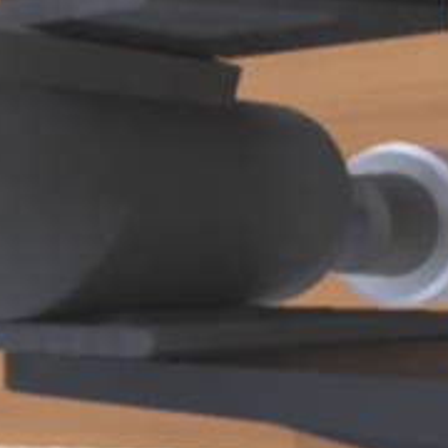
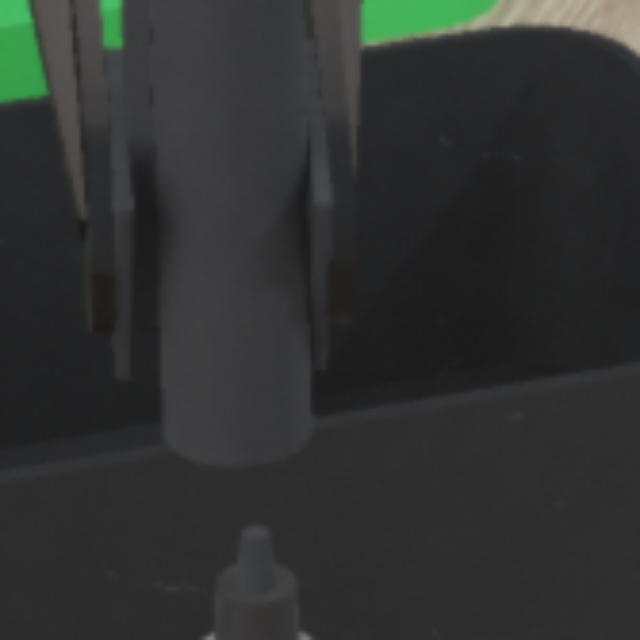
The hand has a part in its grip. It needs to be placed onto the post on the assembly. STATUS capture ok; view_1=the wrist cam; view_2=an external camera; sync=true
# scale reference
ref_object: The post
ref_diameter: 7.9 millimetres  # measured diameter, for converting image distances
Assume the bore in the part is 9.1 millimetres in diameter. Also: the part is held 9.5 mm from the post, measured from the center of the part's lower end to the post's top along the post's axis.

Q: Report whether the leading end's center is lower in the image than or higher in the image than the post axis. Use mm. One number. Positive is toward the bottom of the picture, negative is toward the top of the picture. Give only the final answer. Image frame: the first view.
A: -1.4

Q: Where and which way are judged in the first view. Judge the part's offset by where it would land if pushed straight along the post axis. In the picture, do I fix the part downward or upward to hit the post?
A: Fix it downward in the picture.

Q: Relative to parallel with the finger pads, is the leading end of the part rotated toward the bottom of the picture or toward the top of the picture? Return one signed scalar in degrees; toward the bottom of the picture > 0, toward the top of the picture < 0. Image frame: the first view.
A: 1

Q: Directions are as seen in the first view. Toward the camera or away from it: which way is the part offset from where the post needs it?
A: Toward
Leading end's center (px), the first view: (264, 203)
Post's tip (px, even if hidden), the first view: (312, 224)
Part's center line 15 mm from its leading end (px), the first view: (143, 199)
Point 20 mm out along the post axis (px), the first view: (163, 224)
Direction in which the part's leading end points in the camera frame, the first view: [0.53, 0.02, 0.85]
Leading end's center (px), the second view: (237, 432)
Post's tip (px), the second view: (255, 532)
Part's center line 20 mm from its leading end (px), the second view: (232, 231)
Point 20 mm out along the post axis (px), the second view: (252, 334)
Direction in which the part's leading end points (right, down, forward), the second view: [0.02, 0.92, 0.39]
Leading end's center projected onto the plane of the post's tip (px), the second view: (239, 525)
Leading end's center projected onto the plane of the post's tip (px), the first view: (329, 204)

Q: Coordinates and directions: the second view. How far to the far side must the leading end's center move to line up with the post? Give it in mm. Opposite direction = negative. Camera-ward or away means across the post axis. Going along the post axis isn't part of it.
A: -1.2

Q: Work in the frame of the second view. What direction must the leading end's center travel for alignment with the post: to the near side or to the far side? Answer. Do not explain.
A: Near side

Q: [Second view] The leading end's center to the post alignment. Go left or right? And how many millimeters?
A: Right, 1.4 mm

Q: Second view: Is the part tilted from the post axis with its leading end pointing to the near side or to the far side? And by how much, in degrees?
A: 0 deg
